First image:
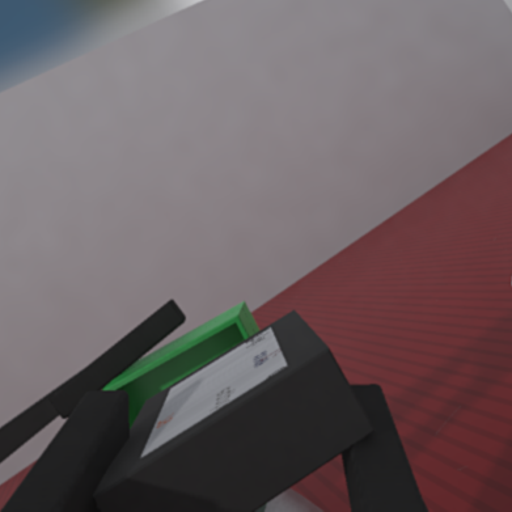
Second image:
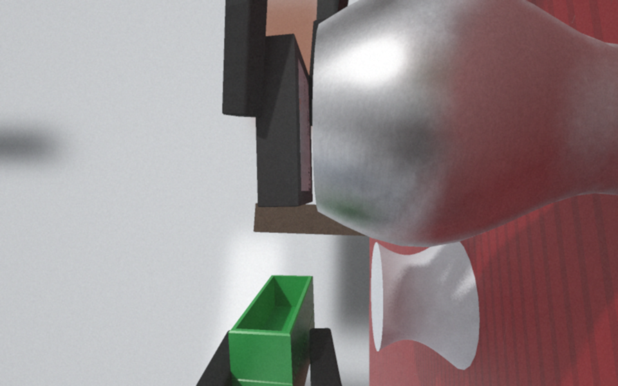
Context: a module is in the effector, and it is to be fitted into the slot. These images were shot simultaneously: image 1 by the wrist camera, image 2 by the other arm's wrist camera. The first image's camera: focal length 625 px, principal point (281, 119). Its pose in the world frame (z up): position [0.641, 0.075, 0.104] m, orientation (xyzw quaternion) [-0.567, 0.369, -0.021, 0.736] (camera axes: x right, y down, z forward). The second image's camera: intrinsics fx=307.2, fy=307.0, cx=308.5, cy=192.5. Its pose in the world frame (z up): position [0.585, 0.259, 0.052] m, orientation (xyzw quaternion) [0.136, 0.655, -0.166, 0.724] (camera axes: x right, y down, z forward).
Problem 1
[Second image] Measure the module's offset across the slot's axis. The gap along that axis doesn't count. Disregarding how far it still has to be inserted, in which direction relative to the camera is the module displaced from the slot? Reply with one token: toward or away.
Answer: away
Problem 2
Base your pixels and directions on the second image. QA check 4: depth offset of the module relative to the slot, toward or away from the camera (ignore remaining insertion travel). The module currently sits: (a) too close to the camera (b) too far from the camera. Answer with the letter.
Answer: b
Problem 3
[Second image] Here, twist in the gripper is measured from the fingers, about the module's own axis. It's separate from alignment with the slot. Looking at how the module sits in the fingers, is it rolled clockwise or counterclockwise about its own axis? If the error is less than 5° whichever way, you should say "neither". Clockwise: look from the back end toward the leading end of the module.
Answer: Counterclockwise
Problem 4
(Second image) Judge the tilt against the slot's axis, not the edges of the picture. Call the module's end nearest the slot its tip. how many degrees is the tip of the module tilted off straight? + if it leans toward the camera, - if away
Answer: +5°
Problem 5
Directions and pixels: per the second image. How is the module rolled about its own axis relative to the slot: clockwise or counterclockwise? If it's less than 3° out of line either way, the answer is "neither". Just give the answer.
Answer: neither
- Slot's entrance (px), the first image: (184, 381)
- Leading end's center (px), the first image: (236, 380)
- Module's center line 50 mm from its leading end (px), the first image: (237, 453)
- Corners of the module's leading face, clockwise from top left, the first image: (146, 399), (294, 309), (323, 361), (174, 455)
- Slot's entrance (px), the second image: (278, 298)
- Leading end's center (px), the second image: (289, 204)
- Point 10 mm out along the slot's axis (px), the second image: (277, 268)
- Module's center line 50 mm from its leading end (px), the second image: (286, 72)
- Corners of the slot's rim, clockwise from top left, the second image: (273, 275), (308, 276), (286, 331), (235, 328)
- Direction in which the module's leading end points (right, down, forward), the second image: [0.02, 1.00, 0.00]
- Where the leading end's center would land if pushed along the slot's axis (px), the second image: (292, 277)
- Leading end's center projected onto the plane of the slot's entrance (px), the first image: (244, 351)
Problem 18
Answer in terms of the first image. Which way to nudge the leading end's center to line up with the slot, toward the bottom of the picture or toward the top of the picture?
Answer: Down
